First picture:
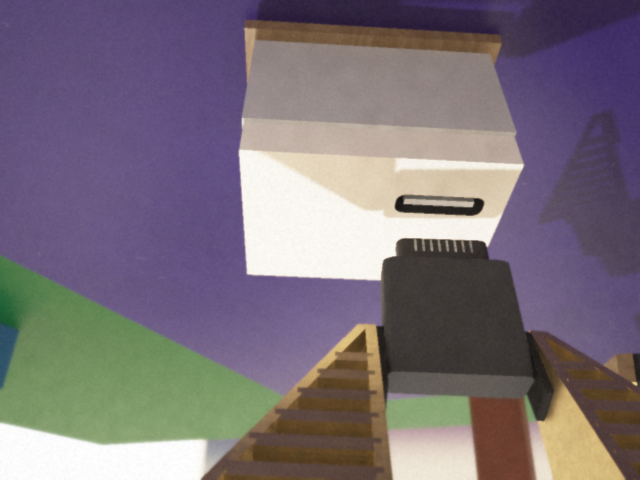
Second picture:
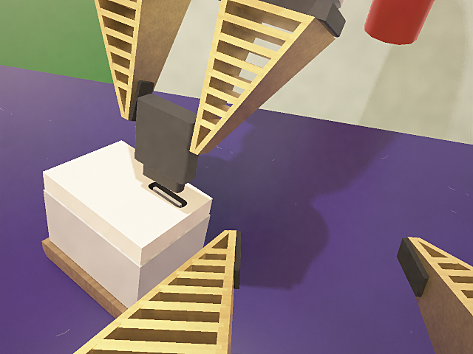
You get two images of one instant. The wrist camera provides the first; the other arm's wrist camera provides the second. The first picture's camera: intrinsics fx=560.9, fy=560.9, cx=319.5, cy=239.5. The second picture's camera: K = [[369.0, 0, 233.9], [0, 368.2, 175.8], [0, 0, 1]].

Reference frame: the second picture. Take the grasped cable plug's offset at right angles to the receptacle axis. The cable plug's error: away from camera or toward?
Toward the camera.
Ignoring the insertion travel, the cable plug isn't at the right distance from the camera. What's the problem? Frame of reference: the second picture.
It's too close to the camera.
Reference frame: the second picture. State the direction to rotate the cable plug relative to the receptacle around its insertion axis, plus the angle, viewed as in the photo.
clockwise, 3°
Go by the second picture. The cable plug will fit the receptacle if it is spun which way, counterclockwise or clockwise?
clockwise
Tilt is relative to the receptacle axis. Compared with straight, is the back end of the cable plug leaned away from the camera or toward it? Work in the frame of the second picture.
Away from the camera
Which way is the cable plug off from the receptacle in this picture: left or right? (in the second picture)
left
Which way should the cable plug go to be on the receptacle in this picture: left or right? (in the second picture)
right
